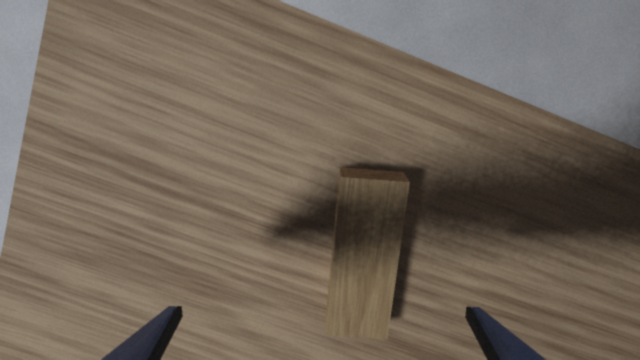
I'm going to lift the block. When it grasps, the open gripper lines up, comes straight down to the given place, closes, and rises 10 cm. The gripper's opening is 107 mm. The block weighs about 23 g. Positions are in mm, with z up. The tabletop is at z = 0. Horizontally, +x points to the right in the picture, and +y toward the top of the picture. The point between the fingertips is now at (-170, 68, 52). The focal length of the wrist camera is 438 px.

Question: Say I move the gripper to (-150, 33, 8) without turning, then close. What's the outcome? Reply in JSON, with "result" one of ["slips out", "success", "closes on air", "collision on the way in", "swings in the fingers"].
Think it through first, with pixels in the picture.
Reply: Open fingertips: (254, 319) and (469, 320)
Their height above the table: 8 mm
Way in: clear.
The fingers overlap it by 8 mm from their tips.
Width at the pads: 29 mm
Once gripped, the pads press on it head-on.
Weight: about 23 g
Center of mass: (363, 255), 36 mm horizontally from the middle of where it's gripped
The pads can hold that.
Answer: {"result": "success"}

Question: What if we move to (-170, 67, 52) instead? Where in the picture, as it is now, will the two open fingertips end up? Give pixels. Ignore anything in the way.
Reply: (182, 311) and (465, 312)

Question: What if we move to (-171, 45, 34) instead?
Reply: (197, 332) and (444, 333)

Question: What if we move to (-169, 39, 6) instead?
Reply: (217, 307) and (431, 308)

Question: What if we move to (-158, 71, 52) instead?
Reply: (211, 303) and (496, 304)

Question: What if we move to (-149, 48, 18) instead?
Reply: (252, 305) and (482, 305)

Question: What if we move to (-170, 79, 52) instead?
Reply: (179, 284) and (468, 284)
